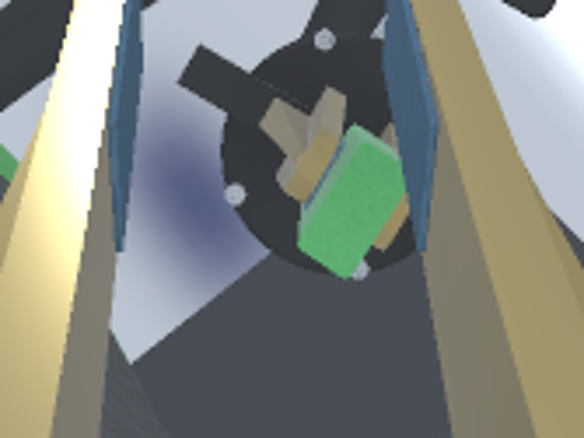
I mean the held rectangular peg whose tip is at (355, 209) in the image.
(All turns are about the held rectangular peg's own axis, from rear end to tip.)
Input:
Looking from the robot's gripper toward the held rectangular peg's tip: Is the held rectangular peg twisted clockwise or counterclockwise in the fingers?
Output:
counterclockwise
